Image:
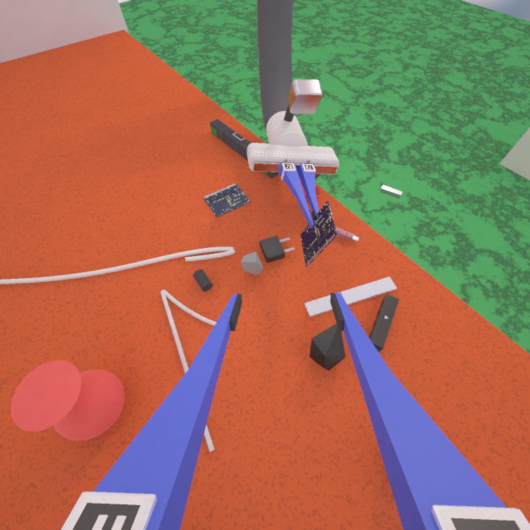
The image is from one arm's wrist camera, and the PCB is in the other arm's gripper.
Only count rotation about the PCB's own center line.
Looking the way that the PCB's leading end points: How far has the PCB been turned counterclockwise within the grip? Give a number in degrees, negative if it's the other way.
15

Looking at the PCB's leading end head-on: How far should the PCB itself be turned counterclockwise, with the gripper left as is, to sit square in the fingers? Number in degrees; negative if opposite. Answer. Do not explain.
15

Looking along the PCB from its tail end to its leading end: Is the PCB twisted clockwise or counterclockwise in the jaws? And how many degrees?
counterclockwise, 15°
